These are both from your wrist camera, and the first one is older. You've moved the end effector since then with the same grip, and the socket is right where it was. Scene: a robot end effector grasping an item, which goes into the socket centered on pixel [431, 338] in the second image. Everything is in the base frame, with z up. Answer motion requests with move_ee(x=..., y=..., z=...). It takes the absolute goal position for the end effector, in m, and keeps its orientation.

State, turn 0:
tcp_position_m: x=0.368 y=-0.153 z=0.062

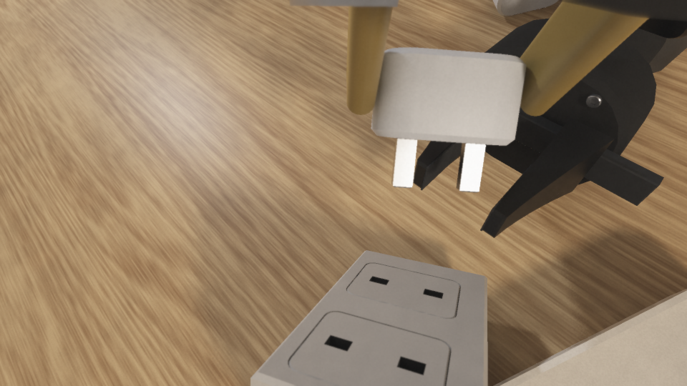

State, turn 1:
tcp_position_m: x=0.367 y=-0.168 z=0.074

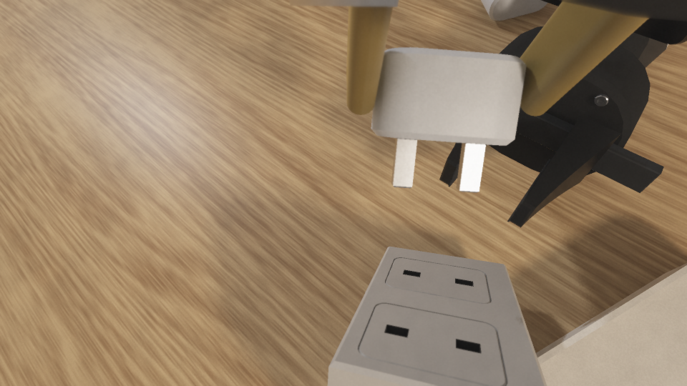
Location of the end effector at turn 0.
x=0.368 y=-0.153 z=0.062
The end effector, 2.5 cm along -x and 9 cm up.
move_ee(x=0.342, y=-0.168, z=0.164)
